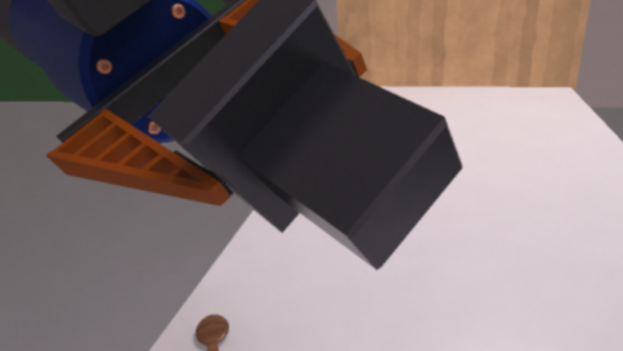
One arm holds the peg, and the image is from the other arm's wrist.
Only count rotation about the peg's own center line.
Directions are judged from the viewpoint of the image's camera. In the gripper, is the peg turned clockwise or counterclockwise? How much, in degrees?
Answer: counterclockwise, 10°

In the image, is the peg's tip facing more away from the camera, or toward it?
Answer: toward
